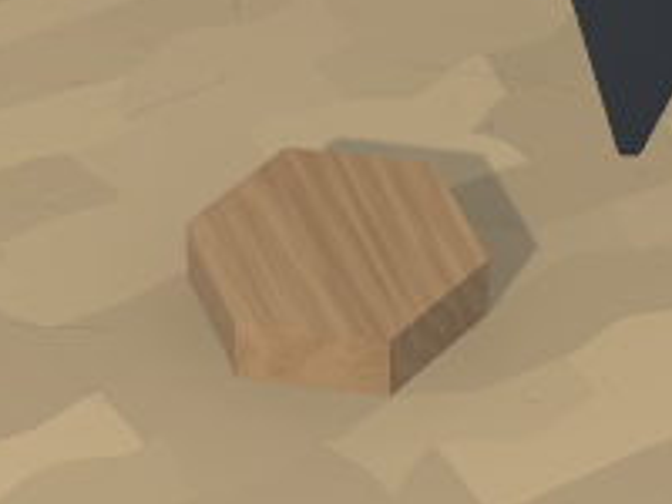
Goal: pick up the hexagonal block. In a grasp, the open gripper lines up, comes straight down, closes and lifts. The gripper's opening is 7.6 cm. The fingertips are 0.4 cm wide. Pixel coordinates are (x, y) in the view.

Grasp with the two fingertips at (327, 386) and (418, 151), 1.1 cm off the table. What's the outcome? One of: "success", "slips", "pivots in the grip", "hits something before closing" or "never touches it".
success
